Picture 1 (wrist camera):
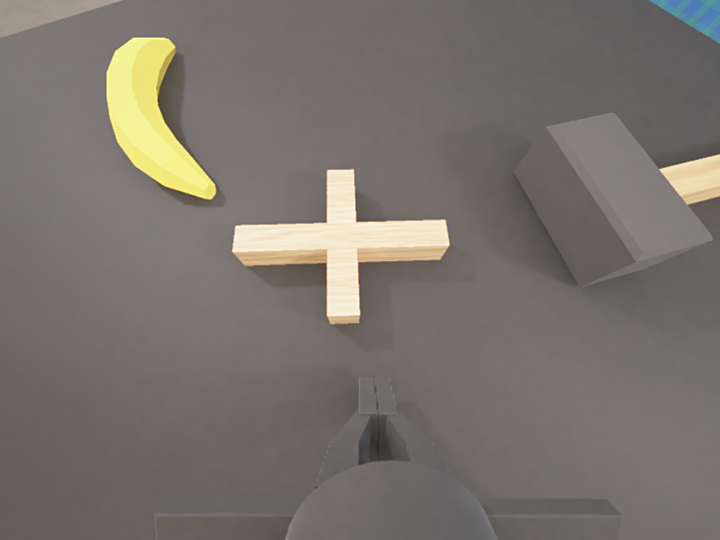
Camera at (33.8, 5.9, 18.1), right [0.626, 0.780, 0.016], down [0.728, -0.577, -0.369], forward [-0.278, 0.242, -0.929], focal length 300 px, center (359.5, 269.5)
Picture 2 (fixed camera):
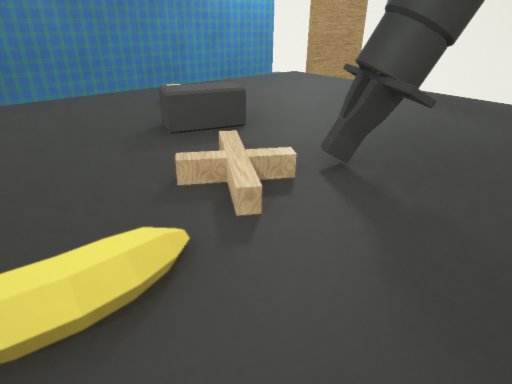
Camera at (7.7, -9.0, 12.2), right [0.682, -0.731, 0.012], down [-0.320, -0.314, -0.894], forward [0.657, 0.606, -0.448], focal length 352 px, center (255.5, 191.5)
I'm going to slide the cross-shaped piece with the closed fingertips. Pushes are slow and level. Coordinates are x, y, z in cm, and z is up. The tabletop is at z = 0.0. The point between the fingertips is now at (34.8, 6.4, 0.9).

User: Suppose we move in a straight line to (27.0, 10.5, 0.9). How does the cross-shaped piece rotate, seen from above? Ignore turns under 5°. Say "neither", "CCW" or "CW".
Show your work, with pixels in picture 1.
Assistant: The push goes from (373, 399) to (344, 249).
In picture 1, it goes mostly up.
The center of mass is at (342, 243).
The push's line passes through the center of mass.
Pushing up, through the center of mass, slides it with almost no turn.
Answer: neither
